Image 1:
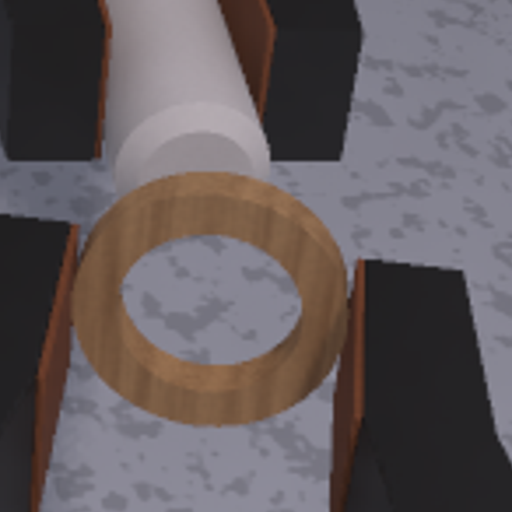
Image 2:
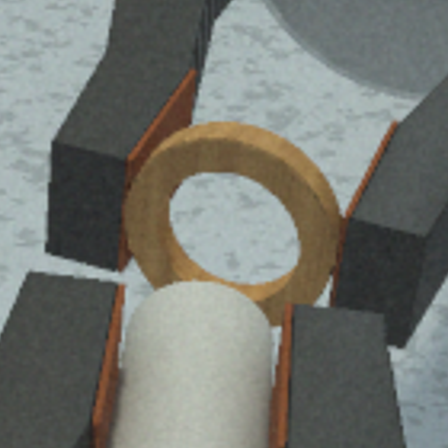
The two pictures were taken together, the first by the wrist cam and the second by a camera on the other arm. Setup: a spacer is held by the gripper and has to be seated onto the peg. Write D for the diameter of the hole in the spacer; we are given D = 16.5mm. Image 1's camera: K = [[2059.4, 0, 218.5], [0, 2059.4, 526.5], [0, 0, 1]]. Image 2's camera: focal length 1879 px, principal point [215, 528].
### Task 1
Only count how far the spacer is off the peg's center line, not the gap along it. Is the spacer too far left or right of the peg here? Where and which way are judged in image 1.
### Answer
left

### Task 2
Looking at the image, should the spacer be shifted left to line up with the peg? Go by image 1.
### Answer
No

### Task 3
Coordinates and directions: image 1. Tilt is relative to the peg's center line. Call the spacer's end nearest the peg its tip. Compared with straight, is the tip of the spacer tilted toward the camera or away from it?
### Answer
The tip is tilted 7° away from the camera.

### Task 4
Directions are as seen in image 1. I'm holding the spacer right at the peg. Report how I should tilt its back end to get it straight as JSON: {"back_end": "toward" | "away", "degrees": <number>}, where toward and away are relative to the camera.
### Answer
{"back_end": "away", "degrees": 7}

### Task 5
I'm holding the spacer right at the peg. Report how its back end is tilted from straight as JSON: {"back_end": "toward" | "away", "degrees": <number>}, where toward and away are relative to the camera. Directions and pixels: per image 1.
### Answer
{"back_end": "toward", "degrees": 7}

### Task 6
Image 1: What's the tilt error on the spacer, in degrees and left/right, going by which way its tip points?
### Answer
12° right

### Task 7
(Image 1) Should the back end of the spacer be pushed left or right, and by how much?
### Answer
Right, 12°

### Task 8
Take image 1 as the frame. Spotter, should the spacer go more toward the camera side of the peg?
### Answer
No

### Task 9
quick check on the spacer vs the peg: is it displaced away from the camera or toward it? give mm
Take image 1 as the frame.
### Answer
toward the camera, 1.4 mm
